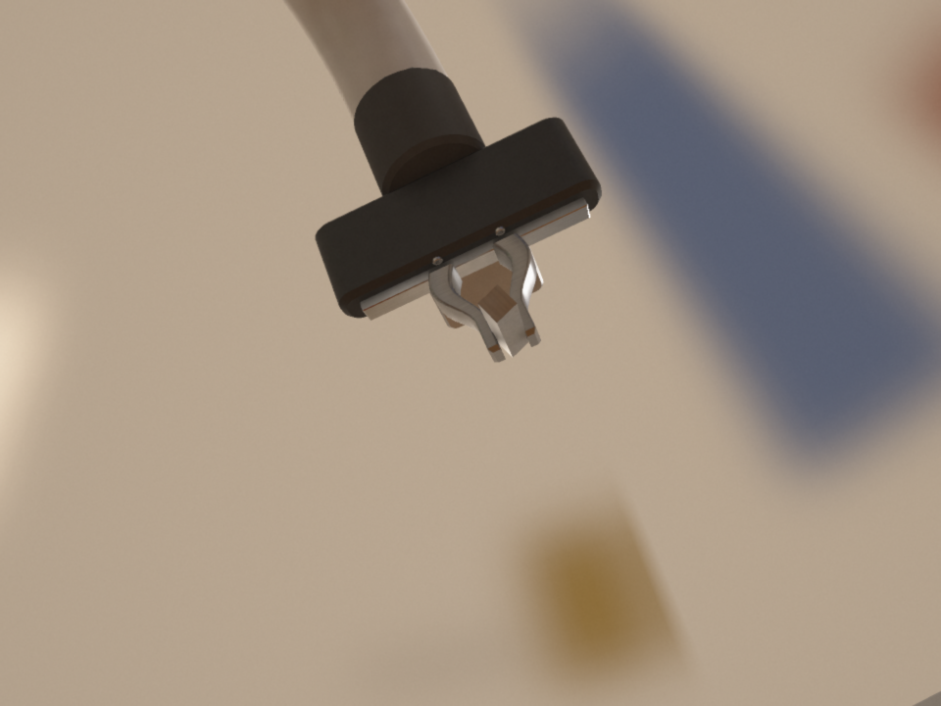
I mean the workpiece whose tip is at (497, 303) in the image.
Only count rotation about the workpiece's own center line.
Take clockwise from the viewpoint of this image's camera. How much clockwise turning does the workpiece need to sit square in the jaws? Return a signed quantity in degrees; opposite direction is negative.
+20
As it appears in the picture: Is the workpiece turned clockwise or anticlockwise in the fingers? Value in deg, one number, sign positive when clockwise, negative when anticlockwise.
-20
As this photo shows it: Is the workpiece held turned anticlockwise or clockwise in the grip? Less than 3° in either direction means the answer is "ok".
anticlockwise
